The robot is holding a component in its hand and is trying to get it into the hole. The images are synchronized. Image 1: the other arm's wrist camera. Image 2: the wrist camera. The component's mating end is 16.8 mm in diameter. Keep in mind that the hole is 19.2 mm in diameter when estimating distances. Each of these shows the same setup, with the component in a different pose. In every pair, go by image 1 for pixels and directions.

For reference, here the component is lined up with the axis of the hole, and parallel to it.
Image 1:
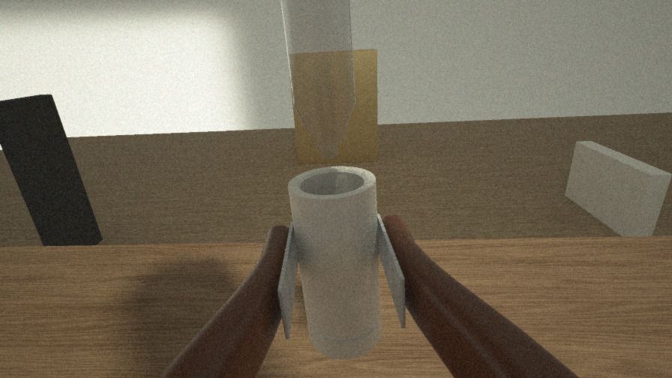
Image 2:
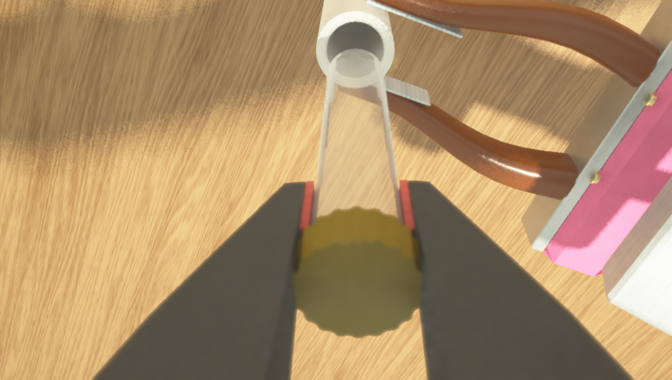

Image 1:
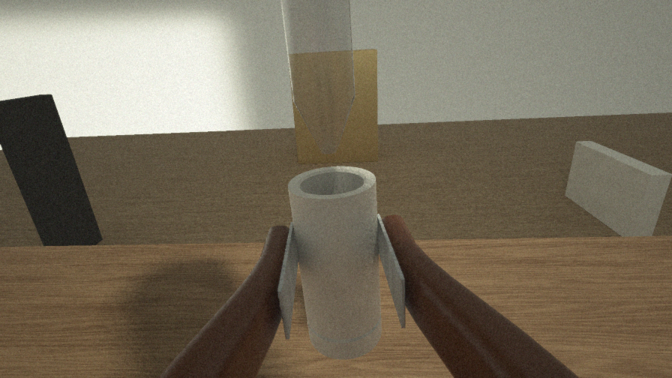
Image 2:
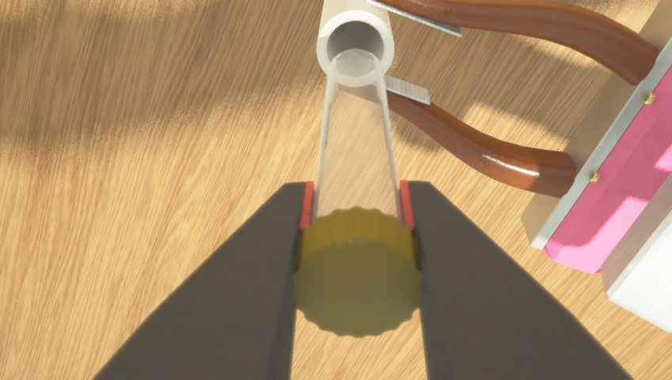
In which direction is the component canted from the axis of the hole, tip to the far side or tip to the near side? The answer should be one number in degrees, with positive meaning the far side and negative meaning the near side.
0
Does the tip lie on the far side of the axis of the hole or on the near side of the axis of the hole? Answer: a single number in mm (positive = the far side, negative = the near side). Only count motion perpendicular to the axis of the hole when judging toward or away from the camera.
0.0
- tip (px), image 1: (329, 151)
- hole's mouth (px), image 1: (331, 180)
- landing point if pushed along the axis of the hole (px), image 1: (331, 180)

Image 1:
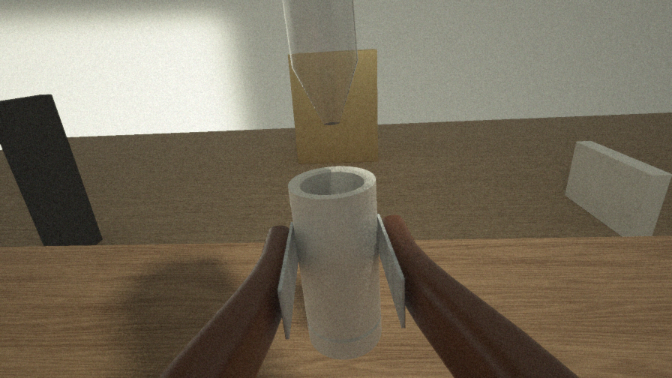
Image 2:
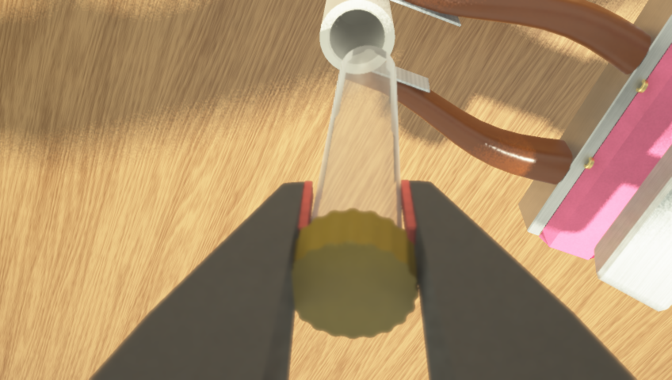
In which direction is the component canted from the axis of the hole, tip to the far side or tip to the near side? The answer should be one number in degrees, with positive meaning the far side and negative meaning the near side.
-2
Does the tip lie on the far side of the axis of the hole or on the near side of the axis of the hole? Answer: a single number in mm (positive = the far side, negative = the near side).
-3.6
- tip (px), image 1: (331, 123)
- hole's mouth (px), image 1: (331, 180)
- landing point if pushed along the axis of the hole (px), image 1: (336, 184)

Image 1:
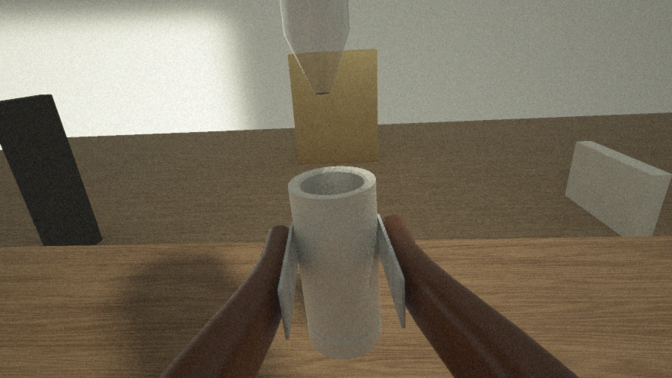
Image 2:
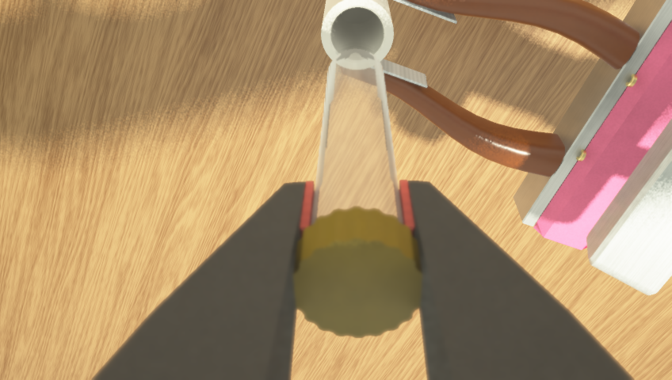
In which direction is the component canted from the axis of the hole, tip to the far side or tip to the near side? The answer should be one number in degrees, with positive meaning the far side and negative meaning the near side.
0
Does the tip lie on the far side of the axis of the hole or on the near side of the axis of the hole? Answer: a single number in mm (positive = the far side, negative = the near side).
0.7
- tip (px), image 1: (322, 93)
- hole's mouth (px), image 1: (331, 180)
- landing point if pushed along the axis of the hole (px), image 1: (330, 180)
